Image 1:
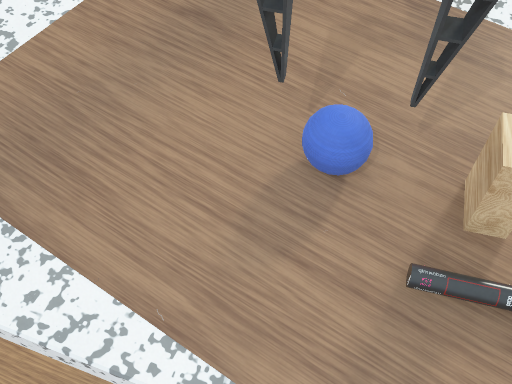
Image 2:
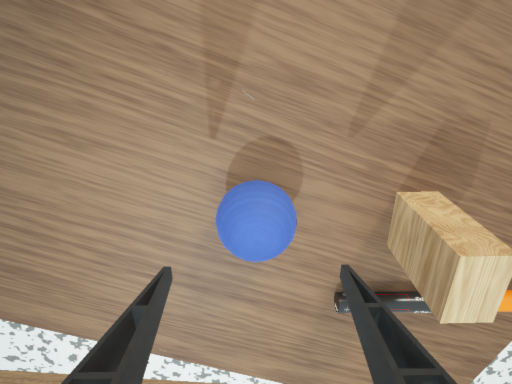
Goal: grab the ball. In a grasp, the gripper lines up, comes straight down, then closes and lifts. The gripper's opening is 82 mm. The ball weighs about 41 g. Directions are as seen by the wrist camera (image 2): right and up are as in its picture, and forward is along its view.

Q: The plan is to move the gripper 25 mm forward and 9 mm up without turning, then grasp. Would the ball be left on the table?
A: Yes.
